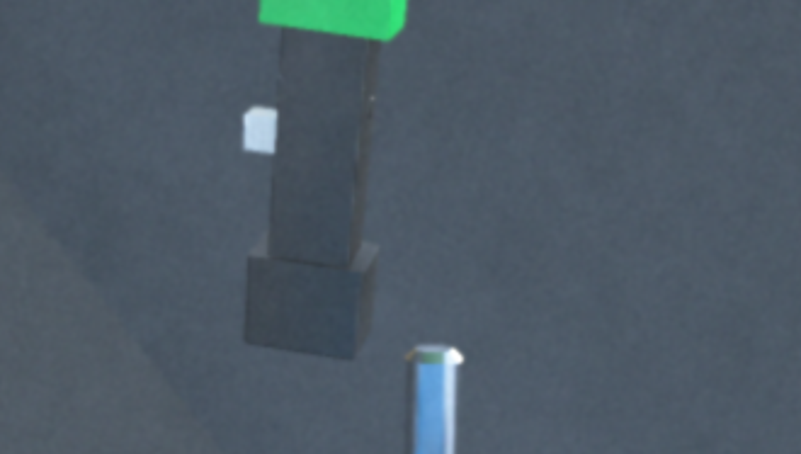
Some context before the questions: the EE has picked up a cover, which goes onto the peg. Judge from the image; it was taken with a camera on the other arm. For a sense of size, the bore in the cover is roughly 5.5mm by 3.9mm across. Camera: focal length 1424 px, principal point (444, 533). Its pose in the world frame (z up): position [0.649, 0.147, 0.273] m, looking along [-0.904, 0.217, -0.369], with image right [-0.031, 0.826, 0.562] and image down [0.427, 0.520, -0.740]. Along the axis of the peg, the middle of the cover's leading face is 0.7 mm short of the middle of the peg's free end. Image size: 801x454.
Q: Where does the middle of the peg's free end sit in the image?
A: (434, 348)
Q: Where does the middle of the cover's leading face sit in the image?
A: (308, 336)
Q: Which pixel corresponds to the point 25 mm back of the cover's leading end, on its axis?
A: (331, 53)
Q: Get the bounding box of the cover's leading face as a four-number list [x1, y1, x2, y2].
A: [241, 312, 372, 362]
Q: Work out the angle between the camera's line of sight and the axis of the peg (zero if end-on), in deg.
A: 72°
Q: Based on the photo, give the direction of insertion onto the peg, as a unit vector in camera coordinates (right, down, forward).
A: [-0.03, 0.90, 0.43]
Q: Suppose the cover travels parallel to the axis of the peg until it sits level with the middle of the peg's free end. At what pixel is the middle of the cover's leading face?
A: (308, 344)
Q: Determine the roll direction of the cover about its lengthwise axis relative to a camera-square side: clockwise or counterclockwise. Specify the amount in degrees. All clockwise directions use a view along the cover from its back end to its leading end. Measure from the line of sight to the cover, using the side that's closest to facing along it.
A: Clockwise, 10°
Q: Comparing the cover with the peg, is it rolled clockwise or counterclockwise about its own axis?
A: Clockwise
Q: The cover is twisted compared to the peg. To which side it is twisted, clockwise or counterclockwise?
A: Clockwise
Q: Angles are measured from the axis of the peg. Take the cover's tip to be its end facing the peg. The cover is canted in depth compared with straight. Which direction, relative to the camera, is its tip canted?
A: Away from the camera
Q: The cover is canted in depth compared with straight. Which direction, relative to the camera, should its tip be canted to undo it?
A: Toward the camera
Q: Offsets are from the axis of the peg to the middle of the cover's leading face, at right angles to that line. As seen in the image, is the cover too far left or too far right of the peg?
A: Too far left
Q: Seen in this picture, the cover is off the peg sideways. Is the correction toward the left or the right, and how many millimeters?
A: Toward the right, 11 mm
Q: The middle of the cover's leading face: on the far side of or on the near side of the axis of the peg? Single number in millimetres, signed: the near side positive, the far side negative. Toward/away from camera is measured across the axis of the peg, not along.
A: -1
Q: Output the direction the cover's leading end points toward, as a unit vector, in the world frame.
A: [-0.05, 0.46, -0.89]
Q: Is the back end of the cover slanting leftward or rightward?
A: It slants rightward.
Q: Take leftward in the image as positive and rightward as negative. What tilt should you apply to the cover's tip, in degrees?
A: -5°
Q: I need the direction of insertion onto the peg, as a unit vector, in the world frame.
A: [0.00, 0.53, -0.85]
